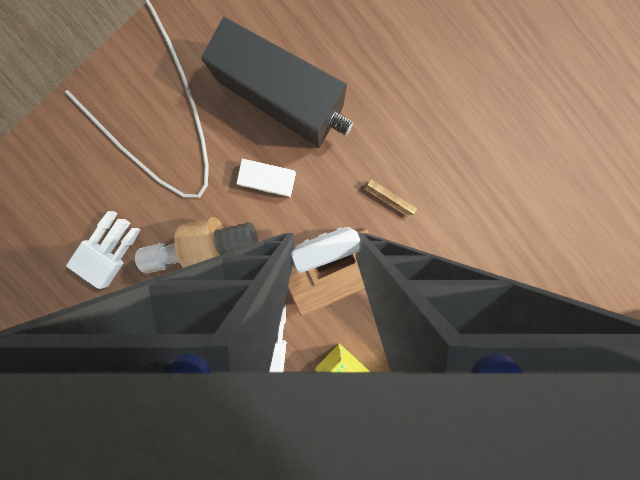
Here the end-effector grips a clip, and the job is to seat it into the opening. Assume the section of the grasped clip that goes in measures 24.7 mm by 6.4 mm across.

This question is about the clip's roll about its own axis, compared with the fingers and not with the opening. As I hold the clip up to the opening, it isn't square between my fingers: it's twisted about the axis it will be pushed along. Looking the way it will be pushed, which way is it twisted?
Counterclockwise

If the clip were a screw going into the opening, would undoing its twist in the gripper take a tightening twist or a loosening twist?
It would take a tightening twist of 20 degrees.

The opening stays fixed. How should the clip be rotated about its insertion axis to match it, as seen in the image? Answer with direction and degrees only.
counterclockwise 4 degrees

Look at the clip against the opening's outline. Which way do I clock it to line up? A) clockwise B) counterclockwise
B

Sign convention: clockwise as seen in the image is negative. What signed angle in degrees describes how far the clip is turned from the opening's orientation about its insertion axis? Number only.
-4

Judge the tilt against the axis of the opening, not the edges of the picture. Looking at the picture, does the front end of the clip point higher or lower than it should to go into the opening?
higher

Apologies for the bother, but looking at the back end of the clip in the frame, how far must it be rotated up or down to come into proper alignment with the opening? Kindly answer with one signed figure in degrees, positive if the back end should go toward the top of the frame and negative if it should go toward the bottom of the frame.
+3°

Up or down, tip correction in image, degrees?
Down 3°

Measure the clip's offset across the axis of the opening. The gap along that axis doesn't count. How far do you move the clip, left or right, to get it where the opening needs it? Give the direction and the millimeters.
6.1 mm right

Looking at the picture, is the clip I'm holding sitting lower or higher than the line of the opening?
higher

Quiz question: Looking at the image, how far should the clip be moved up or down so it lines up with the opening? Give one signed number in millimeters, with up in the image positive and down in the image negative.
-15.9 mm
